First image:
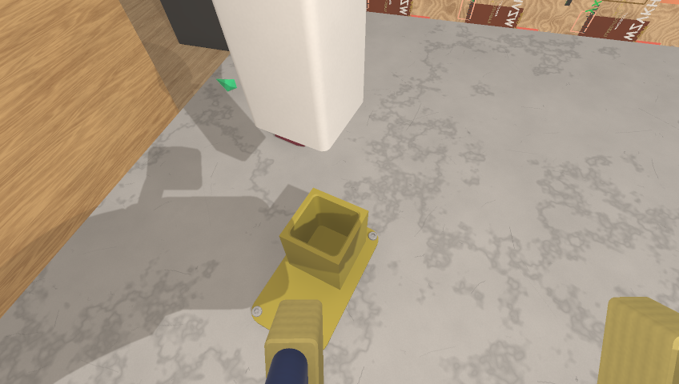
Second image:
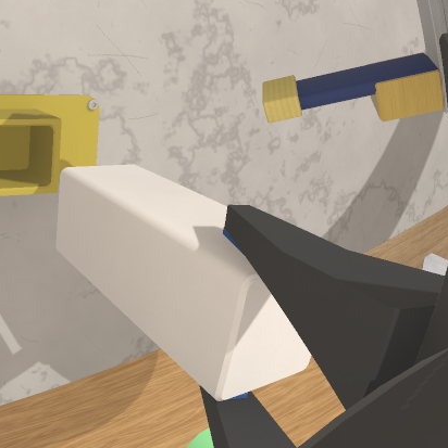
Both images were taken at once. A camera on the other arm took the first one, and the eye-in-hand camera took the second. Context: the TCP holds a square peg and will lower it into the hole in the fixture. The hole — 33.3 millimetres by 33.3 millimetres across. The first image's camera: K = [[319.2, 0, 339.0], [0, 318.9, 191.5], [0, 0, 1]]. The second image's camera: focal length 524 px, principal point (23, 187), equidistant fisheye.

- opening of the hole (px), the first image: (324, 223)
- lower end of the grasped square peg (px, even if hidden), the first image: (310, 113)
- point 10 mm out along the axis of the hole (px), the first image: (323, 214)
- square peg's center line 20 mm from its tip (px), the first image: (304, 69)
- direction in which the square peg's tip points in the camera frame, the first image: [0.04, 0.56, 0.83]
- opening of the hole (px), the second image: (23, 157)
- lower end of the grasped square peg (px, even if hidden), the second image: (96, 207)
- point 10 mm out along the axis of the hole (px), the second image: (29, 161)
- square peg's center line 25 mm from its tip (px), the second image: (130, 229)
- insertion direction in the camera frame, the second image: [-0.30, -0.27, 0.91]
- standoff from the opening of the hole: 8.76 cm
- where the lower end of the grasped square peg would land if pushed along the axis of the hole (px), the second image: (25, 157)
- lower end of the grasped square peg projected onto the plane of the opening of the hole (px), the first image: (324, 224)
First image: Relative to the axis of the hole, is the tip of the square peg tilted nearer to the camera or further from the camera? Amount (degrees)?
1° further
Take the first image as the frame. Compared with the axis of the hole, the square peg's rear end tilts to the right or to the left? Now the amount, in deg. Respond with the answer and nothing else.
1° left
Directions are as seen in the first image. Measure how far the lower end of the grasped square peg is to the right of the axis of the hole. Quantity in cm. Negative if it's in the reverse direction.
-0.06
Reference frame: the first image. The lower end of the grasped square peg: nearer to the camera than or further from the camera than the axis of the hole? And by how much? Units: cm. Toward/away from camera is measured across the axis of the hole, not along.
0.09 cm nearer
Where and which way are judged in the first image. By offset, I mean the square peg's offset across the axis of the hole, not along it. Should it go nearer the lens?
No
